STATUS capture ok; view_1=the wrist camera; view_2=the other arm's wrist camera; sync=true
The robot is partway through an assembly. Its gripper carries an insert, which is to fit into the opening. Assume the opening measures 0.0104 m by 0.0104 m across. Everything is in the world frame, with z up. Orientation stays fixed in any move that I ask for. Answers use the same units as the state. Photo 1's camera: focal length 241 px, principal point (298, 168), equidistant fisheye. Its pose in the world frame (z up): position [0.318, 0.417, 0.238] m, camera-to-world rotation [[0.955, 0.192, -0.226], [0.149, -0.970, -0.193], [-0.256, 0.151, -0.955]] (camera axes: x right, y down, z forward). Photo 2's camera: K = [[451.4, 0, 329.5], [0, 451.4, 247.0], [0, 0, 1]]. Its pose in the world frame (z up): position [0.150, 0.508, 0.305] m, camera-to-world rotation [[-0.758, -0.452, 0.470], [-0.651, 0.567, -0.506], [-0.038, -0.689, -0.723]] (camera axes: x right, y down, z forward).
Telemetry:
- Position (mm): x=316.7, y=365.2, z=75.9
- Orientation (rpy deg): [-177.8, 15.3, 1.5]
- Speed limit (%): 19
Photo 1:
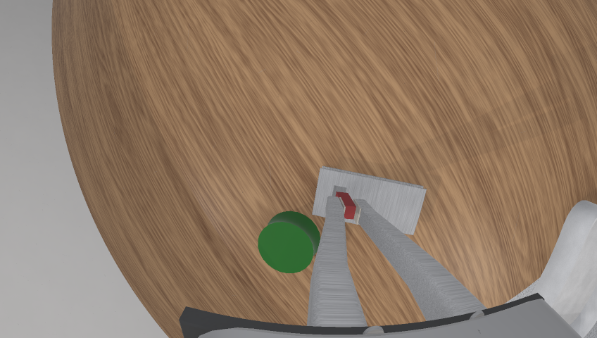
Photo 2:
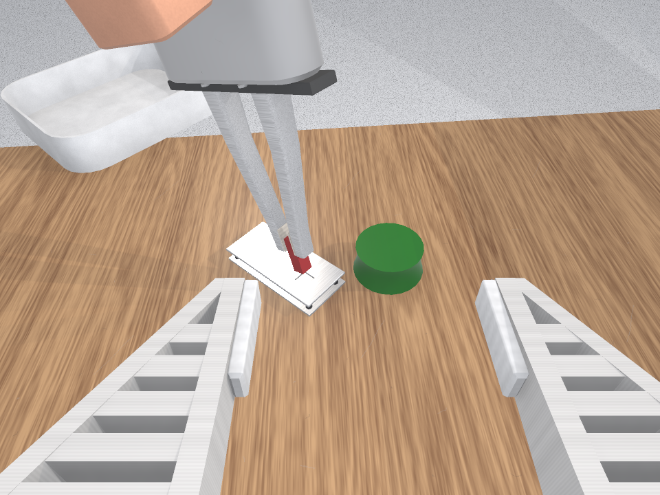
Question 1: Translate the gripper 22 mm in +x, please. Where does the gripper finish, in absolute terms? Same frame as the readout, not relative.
x=338.7, y=365.2, z=75.9
